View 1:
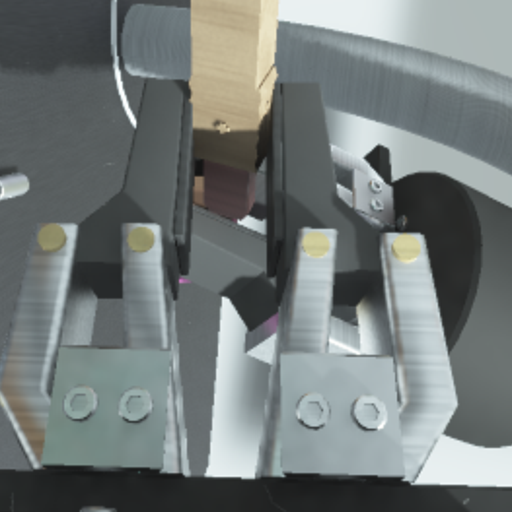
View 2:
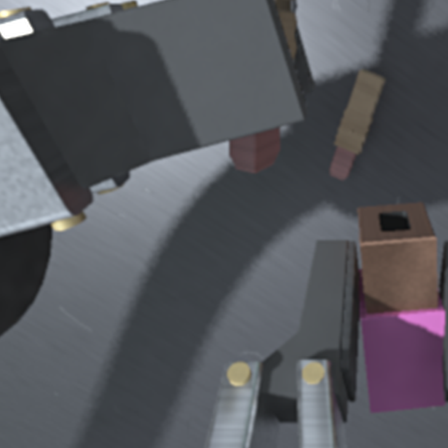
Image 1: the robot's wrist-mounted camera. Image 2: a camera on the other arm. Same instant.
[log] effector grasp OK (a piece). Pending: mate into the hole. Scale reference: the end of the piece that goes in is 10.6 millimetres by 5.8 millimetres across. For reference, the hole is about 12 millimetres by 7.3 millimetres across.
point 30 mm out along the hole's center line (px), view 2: (386, 88)
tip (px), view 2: (255, 166)
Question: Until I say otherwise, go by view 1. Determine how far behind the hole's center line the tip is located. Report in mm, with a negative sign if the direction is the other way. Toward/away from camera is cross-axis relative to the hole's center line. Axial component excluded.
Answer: -28.2
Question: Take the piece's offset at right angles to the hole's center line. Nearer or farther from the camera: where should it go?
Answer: farther
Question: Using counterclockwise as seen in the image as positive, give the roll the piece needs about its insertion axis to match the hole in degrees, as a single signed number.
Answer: 20
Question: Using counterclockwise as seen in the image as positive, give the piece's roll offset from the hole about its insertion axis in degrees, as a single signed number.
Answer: -20
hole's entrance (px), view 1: (195, 166)
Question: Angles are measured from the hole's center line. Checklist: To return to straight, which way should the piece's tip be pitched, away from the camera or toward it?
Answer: The tip should be pitched 10° away from the camera.
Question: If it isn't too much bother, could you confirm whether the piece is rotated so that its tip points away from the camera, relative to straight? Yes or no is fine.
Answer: No
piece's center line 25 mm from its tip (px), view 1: (231, 123)
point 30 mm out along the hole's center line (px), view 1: (192, 89)
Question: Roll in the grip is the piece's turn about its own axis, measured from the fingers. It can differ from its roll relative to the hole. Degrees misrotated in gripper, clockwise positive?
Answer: +20°
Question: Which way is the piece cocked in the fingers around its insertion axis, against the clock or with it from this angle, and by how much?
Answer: With the clock, 20°
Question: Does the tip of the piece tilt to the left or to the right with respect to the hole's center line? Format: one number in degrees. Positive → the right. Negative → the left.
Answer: -1
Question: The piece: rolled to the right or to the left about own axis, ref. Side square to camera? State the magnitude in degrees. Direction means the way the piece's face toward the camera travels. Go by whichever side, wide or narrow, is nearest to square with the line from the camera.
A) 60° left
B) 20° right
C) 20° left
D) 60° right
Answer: C
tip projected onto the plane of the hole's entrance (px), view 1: (227, 252)
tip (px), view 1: (228, 210)
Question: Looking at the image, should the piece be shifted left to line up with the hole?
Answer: Yes
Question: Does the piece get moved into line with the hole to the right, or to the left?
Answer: left
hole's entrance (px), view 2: (394, 221)
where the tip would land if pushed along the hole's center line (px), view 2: (271, 248)
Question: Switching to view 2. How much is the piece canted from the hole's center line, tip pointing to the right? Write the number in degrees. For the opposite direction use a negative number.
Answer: -10
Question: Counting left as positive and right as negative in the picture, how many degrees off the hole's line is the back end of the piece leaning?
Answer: -10°
